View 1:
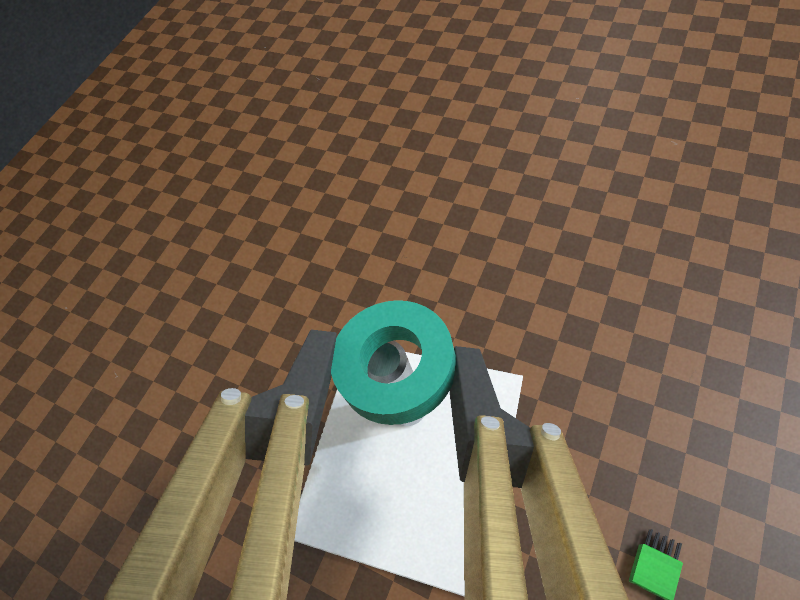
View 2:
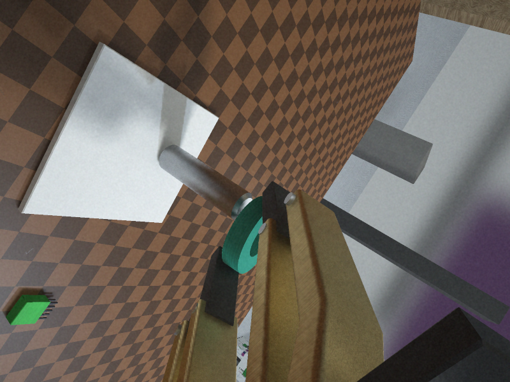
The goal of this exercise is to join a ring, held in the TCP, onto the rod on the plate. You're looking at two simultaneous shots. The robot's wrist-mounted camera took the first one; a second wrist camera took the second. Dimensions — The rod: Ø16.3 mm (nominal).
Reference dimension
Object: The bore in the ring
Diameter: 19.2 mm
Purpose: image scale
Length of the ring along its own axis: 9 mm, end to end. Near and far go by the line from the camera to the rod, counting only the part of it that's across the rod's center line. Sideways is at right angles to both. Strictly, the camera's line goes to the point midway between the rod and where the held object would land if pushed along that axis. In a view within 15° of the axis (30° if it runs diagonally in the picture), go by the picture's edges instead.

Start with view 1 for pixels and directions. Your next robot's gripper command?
Swing the ring's rear end 5 deg toward the viewer, pivoting on its leading end. Move the ring 3.1 mm to the left and 8.4 mm away from the viewer. Then slide it straight on.
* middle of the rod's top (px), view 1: [382, 359]
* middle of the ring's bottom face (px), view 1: [396, 366]
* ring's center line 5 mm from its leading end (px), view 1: [393, 360]
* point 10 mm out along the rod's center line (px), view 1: [376, 347]
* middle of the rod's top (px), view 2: [244, 208]
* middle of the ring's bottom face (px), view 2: [245, 229]
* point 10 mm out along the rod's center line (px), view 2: [259, 218]
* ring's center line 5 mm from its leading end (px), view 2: [254, 234]
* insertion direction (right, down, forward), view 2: [-0.76, -0.49, 0.43]
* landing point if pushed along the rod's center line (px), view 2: [233, 221]
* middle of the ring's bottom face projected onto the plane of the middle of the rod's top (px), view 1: [401, 375]
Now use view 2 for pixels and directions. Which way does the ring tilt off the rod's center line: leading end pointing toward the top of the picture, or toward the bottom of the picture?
down
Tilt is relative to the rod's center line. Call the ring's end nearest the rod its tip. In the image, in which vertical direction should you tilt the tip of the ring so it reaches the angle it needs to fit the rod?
Up
